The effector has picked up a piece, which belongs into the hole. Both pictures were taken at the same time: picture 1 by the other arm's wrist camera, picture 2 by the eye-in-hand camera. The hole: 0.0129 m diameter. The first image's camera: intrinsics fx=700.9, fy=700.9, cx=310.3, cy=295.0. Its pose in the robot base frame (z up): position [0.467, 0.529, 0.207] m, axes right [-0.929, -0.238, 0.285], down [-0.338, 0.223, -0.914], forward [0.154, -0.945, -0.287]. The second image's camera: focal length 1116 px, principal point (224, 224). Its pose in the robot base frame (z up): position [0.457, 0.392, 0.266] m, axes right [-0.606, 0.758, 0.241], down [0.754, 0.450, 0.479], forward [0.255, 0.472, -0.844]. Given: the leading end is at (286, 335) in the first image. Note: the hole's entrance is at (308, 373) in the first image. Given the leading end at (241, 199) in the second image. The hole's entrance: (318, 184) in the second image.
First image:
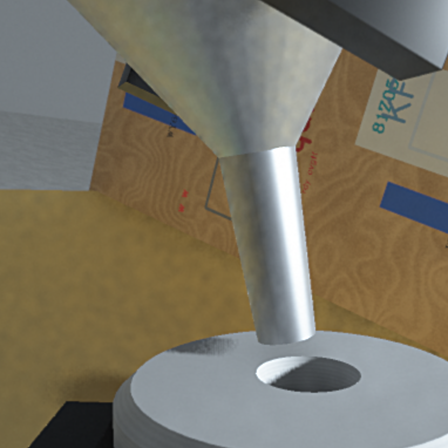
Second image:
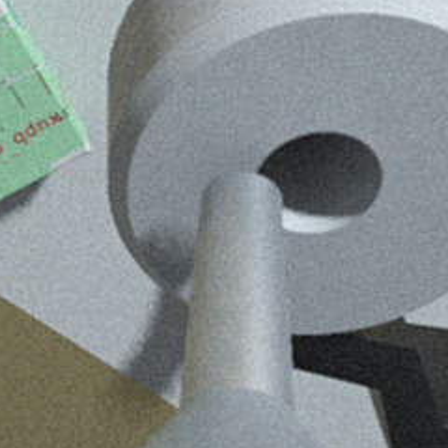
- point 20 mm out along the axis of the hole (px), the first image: (315, 211)
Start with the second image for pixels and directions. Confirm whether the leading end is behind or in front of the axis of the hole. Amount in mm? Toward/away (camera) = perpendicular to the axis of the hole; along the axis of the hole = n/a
in front, 1.9 mm
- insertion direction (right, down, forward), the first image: [-0.04, 0.97, 0.24]
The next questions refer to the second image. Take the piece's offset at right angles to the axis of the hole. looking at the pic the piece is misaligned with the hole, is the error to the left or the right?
to the left
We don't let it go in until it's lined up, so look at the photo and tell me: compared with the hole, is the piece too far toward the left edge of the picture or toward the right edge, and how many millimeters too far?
Toward the left edge, 7.6 mm
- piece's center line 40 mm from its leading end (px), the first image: (235, 19)
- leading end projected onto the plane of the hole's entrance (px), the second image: (239, 183)
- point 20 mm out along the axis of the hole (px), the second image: (351, 331)
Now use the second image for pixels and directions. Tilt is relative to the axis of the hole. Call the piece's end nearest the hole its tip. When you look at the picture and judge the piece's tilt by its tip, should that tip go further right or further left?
The tip should go further left.
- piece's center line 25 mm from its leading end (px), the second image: (236, 427)
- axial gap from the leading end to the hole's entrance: 2.5 mm
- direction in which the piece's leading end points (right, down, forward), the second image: [0.03, -0.77, 0.64]
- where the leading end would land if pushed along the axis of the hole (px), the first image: (286, 353)
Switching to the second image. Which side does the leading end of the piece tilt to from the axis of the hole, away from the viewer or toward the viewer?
toward
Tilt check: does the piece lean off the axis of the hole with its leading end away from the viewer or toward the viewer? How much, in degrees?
toward, 8°
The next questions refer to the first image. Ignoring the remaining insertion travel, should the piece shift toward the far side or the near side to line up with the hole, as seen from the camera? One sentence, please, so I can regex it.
It should shift toward the near side.
